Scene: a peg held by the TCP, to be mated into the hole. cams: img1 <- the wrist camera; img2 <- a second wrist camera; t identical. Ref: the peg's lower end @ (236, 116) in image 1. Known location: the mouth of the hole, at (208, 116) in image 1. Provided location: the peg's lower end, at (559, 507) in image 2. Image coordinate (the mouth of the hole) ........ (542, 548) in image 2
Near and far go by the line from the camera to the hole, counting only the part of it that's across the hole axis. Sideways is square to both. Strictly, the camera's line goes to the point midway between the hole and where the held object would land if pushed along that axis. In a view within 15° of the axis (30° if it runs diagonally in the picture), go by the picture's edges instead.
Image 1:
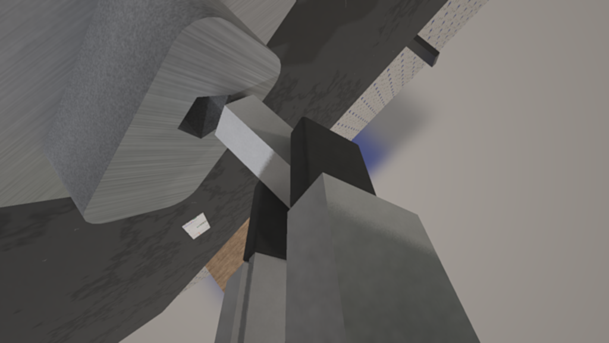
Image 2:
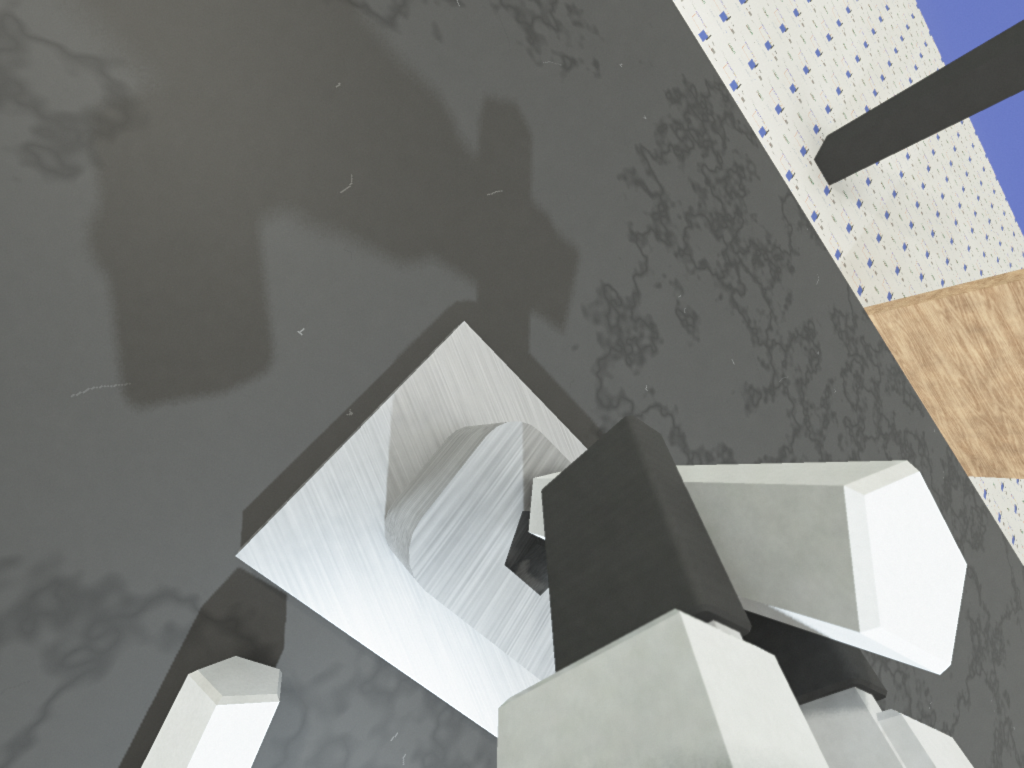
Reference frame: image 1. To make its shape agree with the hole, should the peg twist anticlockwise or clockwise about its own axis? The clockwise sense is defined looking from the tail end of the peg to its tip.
Clockwise
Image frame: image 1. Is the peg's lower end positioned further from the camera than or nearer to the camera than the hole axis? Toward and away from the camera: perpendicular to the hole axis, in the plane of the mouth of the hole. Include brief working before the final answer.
Image 1: tip at (236, 116), hole at (208, 116)
Image 2: tip at (559, 507), hole at (542, 548)
Let g be the gap along the axis, d the offset away from image 1's camera, and s the offset to the right in image 1
s ≈ 8.6 mm
In image 1 it looks 6.5 mm out along the axis: 0.82 g + 0.57 d - 0.03 s = 6.5
In image 2 it looks -12.0 mm across the axis (down is positive): -0.74 d - 0.67 s = -12.0
Solving: g = 2.4 mm, d = 8.4 mm
Answer: Further
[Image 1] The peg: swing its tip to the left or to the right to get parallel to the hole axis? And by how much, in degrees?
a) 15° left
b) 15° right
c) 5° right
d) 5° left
c
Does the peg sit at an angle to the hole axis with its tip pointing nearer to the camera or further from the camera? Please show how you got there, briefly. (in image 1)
If it were straight, the peg would be seen about 58° from end-on
It's seen about 57° from end-on
Its tail end leans 58 - 57 = 1° nearer to the camera, so its tip points further from the camera
Answer: Further
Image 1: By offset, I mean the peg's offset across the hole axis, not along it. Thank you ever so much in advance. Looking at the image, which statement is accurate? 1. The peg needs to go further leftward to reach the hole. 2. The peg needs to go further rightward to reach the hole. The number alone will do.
1
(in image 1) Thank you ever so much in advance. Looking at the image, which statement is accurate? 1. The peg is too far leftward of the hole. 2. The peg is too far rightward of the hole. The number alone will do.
2
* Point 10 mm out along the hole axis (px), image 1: (223, 134)
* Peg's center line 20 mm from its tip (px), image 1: (267, 145)
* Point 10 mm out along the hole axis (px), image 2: (562, 557)
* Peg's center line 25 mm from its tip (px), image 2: (614, 515)
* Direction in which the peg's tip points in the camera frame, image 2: [-0.40, 0.20, 0.90]
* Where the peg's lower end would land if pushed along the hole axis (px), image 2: (555, 506)
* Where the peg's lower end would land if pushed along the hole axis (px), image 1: (232, 112)
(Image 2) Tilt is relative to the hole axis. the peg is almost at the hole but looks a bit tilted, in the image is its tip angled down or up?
its tip is angled down.
